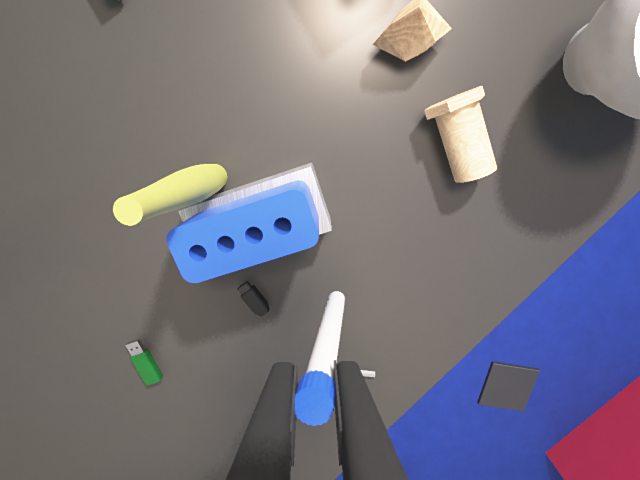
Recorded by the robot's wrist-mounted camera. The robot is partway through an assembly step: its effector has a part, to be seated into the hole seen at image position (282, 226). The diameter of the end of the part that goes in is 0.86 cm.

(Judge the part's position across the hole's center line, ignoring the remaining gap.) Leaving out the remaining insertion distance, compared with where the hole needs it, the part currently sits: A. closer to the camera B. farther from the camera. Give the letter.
B
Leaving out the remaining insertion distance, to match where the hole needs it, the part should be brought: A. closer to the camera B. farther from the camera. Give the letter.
A
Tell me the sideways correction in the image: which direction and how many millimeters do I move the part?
Left, 34 mm
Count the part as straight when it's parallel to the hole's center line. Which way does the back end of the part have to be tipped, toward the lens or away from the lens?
Away from the lens
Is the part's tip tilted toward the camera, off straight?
No.
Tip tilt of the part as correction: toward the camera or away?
As correction, the tip should be tilted 8.4° toward the camera.
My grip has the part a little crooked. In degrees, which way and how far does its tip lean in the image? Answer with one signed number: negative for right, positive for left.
-6.9°
